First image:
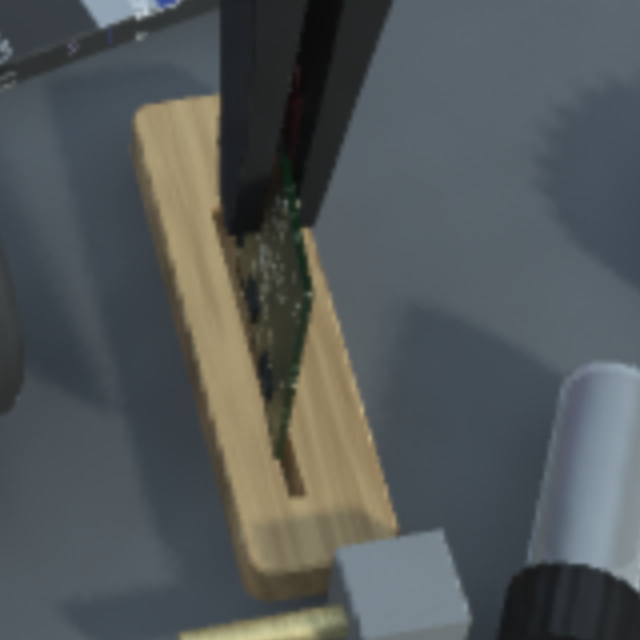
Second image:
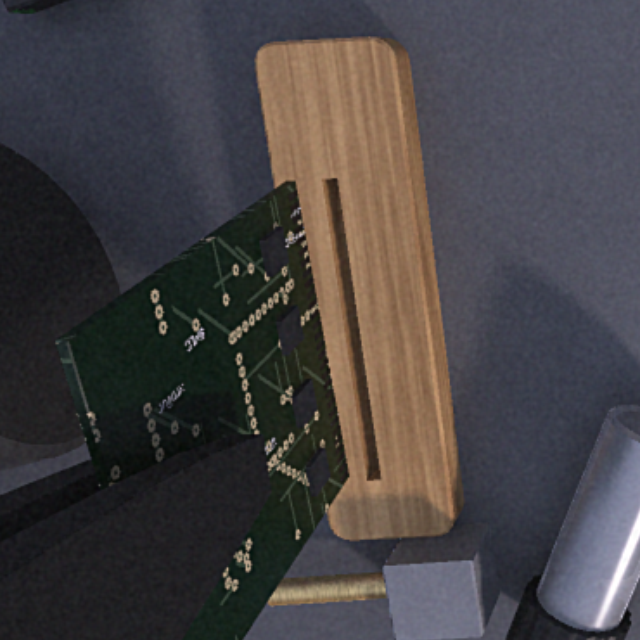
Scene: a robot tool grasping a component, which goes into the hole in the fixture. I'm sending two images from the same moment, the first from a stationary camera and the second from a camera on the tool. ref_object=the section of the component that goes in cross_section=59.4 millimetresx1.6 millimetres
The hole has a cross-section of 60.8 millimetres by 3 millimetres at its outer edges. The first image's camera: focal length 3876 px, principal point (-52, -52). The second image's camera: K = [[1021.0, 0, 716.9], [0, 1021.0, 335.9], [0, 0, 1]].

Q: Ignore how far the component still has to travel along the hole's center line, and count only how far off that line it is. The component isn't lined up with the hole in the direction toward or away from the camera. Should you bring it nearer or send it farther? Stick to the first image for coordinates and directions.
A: Nearer

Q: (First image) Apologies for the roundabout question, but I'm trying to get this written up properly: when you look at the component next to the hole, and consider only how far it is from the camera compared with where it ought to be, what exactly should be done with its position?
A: Move it closer to the camera

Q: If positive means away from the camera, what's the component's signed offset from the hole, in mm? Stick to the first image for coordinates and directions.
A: +2.1 mm

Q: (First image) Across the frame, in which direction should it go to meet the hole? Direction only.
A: right

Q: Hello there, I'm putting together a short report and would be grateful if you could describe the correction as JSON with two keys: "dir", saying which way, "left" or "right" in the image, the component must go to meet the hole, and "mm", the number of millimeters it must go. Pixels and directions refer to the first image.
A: {"dir": "right", "mm": 2.3}

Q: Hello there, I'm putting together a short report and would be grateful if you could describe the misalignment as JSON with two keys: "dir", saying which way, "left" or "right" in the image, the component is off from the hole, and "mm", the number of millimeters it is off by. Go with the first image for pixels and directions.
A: {"dir": "left", "mm": 2.3}

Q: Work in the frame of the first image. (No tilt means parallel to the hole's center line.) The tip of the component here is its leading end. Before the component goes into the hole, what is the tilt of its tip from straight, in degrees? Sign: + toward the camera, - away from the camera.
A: -10.1°

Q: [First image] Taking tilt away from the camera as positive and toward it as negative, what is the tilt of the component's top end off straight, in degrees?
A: -10.1°

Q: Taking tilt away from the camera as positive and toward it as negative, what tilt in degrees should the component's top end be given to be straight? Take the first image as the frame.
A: +10.1°

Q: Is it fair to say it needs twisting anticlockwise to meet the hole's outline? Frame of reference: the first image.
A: Yes

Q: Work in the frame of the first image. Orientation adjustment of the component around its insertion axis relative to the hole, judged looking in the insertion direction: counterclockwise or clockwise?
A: counterclockwise
